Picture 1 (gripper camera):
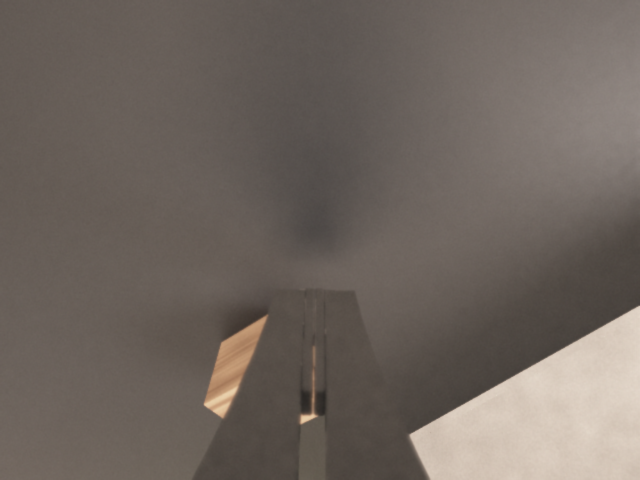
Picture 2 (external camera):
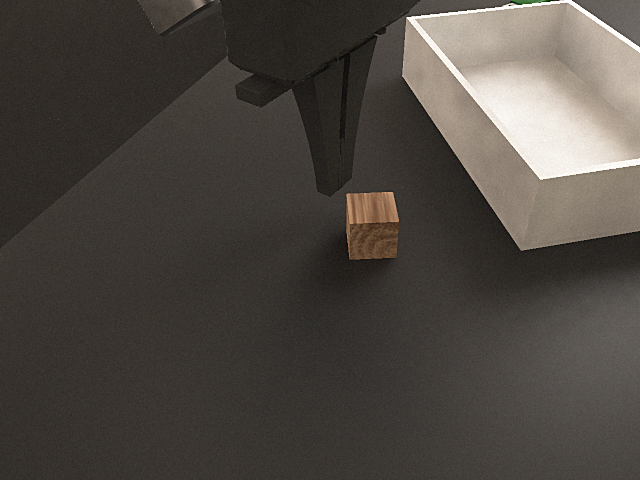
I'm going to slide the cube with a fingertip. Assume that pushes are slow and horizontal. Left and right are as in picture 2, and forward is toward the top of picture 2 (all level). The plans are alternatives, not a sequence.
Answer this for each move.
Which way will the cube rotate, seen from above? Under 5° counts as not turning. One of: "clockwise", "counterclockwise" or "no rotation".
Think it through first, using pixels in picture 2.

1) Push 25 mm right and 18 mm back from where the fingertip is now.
Center of mass: (371, 225)
Path: (334, 186) to (389, 208)
Looking along the push, its line passes 13 mm left of the center of mass.
Pushing on the left turns it clockwise.
Answer: clockwise

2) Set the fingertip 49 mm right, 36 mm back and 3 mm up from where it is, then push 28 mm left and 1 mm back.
Center of mass: (371, 225)
Path: (449, 228) to (384, 230)
Looking along the push, its line passes 10 mm left of the center of mass.
Pushing on the left turns it clockwise.
Answer: clockwise

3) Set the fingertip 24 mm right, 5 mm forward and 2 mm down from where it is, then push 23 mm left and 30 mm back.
Center of mass: (371, 225)
Path: (383, 181) to (336, 222)
Looking along the push, its line passes 14 mm right of the center of mass.
Pushing on the right turns it counterclockwise.
Answer: counterclockwise

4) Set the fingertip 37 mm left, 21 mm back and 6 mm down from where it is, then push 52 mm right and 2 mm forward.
Center of mass: (371, 225)
Path: (256, 225) to (367, 220)
Looking along the push, its line passes 8 mm left of the center of mass.
Pushing on the left turns it clockwise.
Answer: clockwise

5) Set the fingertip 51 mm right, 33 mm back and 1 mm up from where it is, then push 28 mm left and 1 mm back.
Center of mass: (371, 225)
Path: (452, 227) to (388, 229)
Looking along the push, its line passes 7 mm left of the center of mass.
Pushing on the left turns it clockwise.
Answer: clockwise
